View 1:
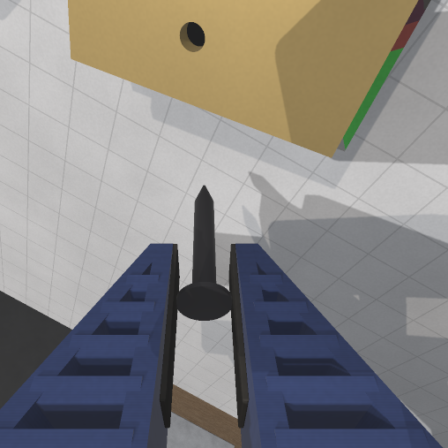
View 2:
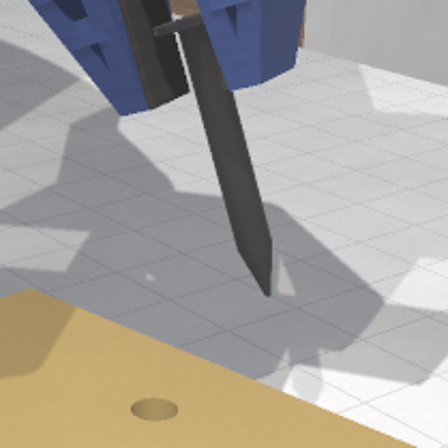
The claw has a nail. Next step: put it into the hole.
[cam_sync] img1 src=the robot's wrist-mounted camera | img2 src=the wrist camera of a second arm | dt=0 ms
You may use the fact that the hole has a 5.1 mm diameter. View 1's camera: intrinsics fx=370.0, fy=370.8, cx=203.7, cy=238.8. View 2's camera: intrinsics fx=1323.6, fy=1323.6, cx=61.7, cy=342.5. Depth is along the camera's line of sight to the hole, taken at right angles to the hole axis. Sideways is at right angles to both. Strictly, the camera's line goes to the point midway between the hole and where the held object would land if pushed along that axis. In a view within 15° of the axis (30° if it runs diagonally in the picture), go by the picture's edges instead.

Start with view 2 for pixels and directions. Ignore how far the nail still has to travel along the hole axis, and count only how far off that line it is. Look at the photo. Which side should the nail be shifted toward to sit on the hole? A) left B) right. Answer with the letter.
A
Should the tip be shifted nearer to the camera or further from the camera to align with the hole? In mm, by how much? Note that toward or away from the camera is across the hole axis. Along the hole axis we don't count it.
Nearer, 30 mm
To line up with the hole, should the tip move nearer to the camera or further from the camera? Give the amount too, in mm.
Nearer, 30 mm
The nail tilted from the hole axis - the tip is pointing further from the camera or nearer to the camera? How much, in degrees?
Nearer, 9.1 degrees
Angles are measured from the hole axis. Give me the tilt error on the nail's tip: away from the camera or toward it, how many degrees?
Toward the camera, 9.1°
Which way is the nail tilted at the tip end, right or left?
Right
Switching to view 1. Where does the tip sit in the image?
(204, 186)
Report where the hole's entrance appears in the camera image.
(192, 37)
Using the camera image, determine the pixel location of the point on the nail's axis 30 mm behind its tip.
(204, 279)
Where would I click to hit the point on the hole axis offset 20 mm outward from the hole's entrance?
(145, 73)
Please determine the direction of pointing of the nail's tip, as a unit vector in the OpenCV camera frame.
[0.00, -0.68, 0.73]
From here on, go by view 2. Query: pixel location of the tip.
(268, 296)
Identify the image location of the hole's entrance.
(154, 409)
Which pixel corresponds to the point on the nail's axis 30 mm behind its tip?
(205, 63)
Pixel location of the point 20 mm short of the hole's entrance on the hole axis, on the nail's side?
(157, 233)
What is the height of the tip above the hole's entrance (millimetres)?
0 mm
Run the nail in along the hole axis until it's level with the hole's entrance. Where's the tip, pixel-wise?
(268, 298)
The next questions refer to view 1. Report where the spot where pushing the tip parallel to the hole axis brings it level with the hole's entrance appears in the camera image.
(204, 185)
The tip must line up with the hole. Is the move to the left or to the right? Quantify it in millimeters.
Left, 21 mm
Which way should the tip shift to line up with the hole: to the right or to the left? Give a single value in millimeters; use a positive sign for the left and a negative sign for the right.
21
